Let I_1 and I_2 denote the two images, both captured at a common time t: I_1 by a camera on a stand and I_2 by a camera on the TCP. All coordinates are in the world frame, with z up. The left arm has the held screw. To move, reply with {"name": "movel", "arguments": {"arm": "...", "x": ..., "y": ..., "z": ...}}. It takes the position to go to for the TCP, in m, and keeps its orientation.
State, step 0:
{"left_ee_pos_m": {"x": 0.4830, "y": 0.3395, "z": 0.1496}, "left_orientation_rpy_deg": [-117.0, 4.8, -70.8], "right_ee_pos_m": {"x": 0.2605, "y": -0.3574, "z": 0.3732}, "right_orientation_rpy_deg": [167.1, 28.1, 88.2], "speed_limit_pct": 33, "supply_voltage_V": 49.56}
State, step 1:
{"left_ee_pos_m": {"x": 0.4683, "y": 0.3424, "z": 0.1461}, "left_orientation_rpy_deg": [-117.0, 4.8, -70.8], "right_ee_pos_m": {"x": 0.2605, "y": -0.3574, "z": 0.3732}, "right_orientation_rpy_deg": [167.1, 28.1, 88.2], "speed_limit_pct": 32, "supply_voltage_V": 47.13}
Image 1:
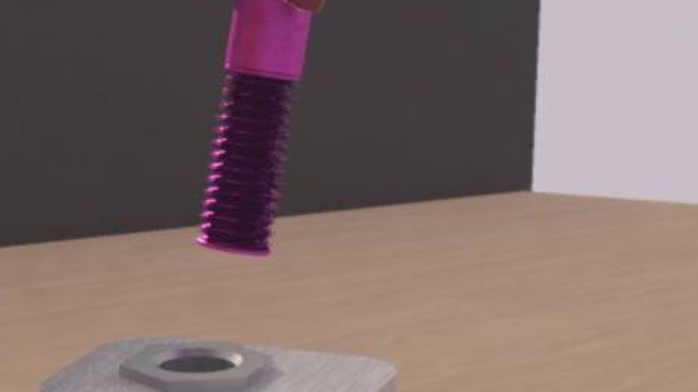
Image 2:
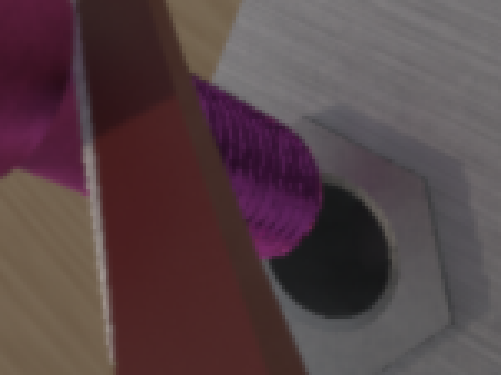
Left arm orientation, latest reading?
[-117.0, 4.8, -70.8]
